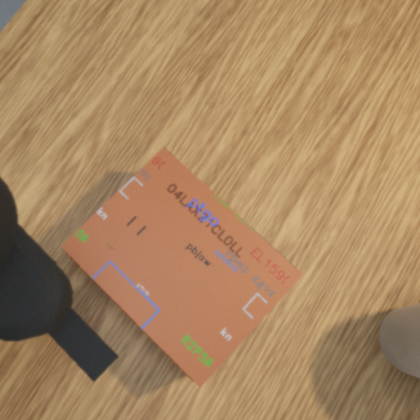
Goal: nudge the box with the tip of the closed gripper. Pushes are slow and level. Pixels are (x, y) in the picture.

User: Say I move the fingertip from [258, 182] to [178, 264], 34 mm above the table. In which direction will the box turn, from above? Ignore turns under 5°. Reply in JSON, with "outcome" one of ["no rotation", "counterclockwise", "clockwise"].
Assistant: {"outcome": "no rotation"}
